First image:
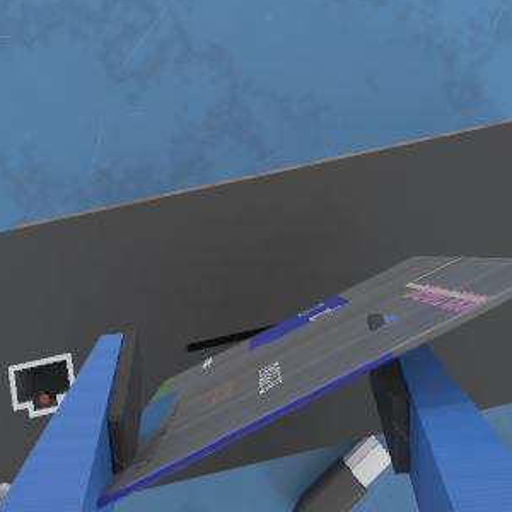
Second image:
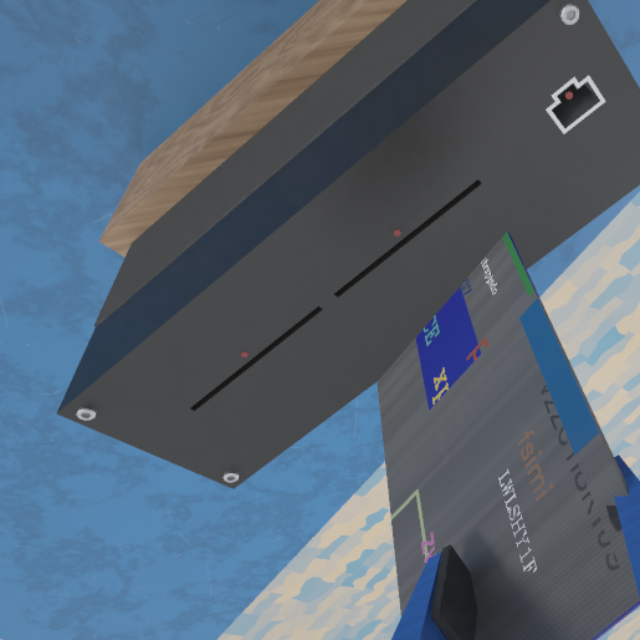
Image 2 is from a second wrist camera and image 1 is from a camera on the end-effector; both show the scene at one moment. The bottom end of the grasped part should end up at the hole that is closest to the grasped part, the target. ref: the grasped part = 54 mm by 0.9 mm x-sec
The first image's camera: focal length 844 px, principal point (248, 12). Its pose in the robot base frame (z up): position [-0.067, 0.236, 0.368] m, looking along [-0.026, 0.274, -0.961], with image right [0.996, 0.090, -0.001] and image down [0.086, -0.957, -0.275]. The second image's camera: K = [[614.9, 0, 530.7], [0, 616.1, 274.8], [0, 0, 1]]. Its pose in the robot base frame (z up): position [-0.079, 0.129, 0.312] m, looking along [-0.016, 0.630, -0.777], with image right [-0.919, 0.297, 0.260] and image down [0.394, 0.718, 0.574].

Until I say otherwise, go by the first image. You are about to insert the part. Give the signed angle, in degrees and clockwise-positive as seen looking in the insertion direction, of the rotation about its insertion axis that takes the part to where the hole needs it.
+13°
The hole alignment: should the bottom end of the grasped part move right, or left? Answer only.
right
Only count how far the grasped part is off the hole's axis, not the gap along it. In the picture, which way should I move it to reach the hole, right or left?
right
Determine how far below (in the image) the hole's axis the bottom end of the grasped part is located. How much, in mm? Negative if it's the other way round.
-2.9
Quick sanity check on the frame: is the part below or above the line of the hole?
Above
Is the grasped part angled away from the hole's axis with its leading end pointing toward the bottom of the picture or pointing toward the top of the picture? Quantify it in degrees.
0°
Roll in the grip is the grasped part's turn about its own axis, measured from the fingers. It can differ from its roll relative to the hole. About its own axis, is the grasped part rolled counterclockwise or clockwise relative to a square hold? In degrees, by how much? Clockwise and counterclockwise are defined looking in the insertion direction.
22° counterclockwise
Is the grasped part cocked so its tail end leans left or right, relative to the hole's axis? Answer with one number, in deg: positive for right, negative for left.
0
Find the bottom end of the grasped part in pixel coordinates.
(292, 319)
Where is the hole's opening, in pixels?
(303, 322)
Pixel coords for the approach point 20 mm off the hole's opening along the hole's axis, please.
(309, 329)
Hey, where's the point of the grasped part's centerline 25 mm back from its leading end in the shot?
(298, 330)
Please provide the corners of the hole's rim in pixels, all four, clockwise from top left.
(188, 344), (414, 292), (416, 300), (190, 352)
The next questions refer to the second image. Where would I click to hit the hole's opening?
(406, 240)
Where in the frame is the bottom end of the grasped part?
(440, 311)
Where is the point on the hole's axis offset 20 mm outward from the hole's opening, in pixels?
(413, 280)
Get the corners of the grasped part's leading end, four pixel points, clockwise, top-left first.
(503, 235), (506, 237), (383, 379), (380, 378)
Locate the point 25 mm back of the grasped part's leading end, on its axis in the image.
(457, 382)
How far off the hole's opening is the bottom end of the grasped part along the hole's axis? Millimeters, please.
33.0 mm
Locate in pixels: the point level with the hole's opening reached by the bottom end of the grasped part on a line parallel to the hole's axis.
(423, 240)
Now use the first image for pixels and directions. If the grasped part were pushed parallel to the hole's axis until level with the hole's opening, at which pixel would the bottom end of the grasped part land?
(285, 308)
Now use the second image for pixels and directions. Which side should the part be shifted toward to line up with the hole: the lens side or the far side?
the lens side
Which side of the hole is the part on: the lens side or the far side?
the far side
